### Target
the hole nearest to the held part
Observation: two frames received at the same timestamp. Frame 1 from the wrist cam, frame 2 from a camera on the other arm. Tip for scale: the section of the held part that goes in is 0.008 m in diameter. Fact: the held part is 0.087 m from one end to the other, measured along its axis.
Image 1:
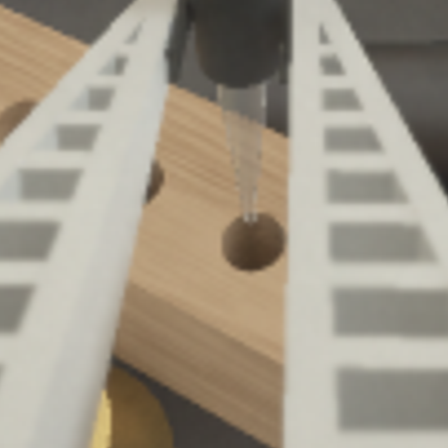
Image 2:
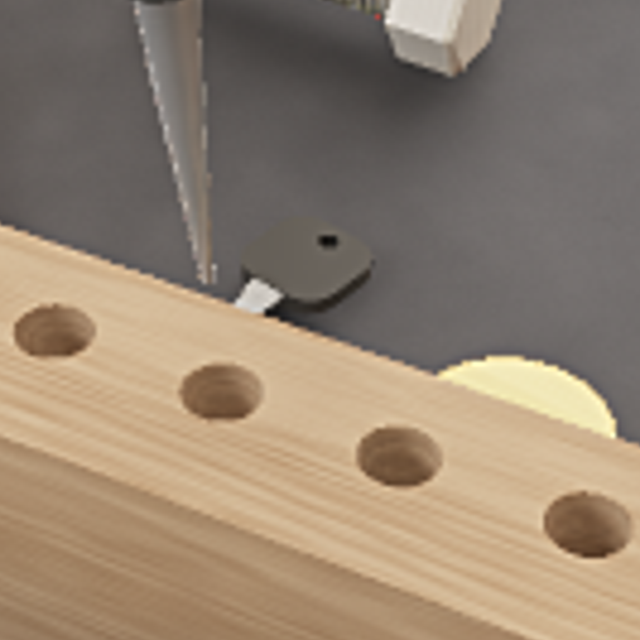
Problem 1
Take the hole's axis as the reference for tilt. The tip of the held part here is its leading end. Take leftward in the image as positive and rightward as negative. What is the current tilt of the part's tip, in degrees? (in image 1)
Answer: 6°
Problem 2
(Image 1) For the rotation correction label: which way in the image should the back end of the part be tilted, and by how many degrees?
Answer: Left, 6°
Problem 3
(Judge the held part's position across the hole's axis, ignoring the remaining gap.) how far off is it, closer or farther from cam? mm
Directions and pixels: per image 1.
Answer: closer, 4.7 mm
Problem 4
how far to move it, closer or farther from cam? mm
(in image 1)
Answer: farther, 4.7 mm
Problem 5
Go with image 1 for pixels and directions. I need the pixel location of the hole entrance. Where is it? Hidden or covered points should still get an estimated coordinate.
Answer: (253, 241)
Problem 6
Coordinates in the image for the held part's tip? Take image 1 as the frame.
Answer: (249, 219)
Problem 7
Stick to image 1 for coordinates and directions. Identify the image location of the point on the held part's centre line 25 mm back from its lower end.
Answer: (244, 137)
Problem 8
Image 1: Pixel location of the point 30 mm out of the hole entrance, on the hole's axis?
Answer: (228, 153)
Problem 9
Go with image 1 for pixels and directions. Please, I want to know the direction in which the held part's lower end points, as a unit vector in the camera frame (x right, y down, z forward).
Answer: [0.01, 0.65, 0.76]
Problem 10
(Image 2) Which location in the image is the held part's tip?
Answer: (207, 280)
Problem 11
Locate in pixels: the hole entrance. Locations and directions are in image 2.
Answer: (221, 392)
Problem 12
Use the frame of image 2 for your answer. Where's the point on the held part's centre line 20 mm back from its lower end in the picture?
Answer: (189, 158)
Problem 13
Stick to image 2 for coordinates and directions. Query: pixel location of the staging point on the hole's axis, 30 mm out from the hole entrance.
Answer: (221, 217)
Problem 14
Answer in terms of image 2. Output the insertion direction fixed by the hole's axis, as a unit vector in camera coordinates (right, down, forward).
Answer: [-0.01, 0.67, 0.74]
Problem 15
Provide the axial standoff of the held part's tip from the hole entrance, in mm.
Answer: 16.1
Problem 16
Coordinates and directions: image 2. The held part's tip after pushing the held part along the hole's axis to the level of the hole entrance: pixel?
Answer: (208, 370)
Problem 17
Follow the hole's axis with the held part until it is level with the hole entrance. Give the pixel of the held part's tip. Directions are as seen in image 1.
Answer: (261, 263)
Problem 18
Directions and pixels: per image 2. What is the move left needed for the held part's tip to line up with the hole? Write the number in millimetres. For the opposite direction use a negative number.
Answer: -1.8
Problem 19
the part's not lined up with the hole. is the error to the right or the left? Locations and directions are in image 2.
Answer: to the left
